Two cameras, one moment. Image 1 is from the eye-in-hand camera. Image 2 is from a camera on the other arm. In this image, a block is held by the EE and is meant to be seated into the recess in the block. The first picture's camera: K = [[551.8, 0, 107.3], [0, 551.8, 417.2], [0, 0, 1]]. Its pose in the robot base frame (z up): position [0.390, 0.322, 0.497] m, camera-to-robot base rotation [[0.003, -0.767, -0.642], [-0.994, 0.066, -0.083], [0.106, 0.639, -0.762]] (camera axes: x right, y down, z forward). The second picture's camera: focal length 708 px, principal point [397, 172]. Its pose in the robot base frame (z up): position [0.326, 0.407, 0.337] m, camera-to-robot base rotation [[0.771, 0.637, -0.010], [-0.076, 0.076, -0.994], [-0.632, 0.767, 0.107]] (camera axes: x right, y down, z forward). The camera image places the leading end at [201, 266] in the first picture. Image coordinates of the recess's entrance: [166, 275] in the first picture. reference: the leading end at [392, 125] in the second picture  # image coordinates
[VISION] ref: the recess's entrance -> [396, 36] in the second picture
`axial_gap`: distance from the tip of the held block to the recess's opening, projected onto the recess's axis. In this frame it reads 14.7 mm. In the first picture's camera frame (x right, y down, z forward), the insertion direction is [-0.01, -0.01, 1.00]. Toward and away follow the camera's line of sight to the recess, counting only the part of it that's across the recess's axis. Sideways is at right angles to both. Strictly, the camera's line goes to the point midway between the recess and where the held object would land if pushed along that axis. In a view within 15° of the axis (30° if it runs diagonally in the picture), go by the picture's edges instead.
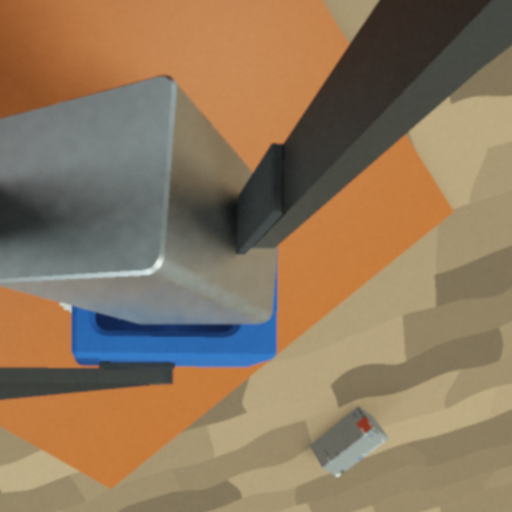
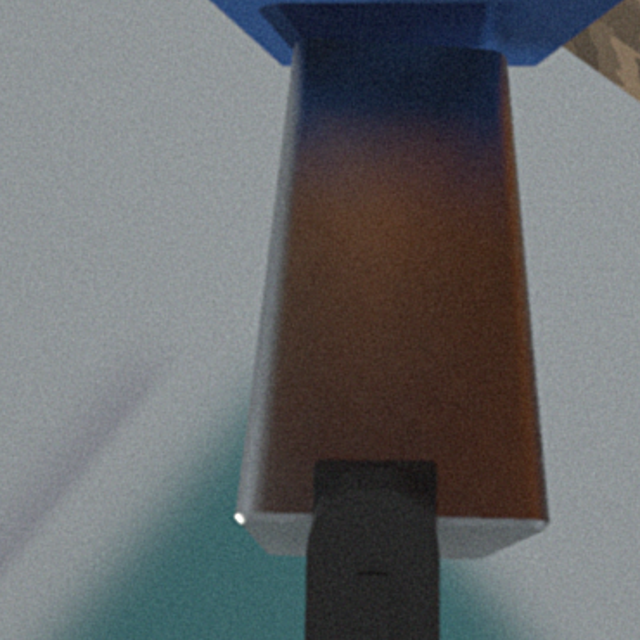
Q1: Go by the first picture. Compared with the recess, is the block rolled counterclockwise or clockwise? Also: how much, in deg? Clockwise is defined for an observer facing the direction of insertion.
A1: clockwise, 4°

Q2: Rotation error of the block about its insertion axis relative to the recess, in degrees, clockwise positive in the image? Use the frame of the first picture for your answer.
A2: +4
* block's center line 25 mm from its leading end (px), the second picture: [390, 246]
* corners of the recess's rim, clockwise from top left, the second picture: [267, 5], [524, 5], [483, 58], [309, 58]

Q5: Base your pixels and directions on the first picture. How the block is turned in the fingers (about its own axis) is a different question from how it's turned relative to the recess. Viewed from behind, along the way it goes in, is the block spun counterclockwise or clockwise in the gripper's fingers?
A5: clockwise

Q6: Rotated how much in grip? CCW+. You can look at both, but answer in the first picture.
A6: -4°
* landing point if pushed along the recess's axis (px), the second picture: [392, 46]
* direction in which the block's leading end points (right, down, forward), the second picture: [0.01, -0.84, 0.54]

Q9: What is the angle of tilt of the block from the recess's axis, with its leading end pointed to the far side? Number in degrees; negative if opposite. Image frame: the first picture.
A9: +18
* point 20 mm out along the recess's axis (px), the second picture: [396, 153]
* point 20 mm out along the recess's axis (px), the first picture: [174, 258]

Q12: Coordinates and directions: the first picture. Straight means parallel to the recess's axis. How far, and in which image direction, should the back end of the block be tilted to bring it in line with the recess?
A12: 28° to the right

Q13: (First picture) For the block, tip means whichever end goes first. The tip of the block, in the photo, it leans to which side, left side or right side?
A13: right
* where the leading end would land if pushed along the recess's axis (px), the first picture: [193, 278]

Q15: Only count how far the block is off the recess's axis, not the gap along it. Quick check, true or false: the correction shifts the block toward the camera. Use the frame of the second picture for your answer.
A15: True

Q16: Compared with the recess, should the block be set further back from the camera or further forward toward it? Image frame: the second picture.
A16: Further forward
